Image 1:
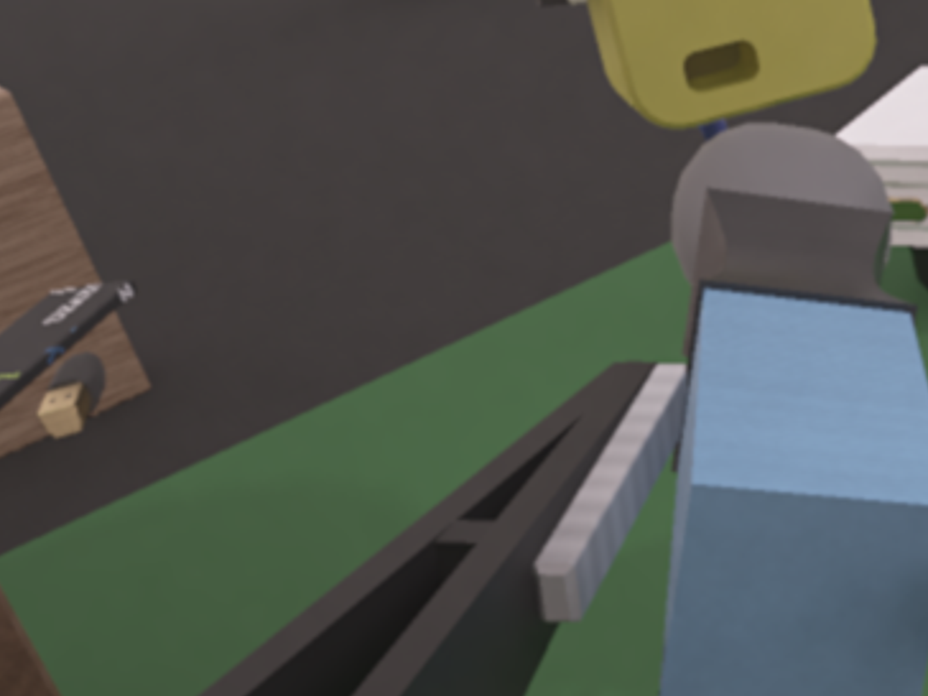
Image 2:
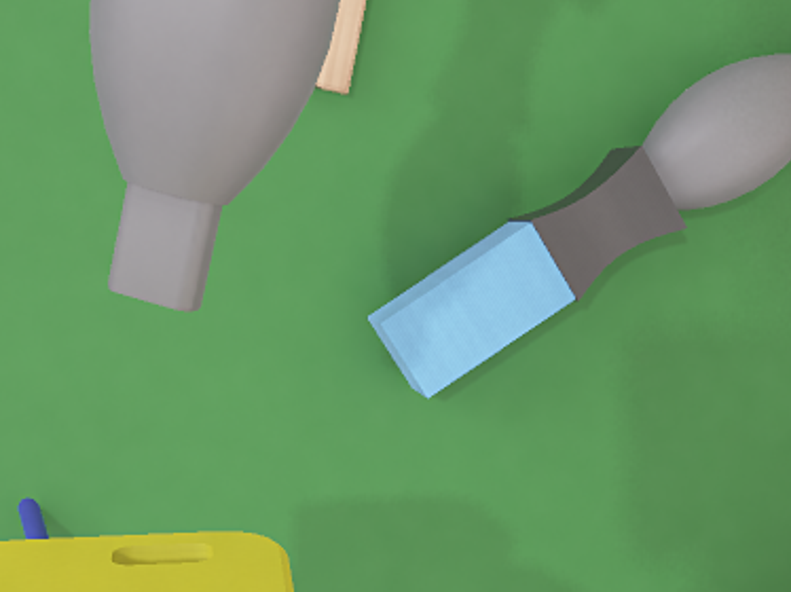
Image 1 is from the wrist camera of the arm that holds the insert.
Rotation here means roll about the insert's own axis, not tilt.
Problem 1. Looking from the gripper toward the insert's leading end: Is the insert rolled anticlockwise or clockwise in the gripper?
Clockwise
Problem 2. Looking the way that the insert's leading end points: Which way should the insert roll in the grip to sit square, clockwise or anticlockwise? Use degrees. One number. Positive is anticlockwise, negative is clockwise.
11
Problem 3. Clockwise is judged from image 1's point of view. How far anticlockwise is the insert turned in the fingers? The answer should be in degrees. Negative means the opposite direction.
-11
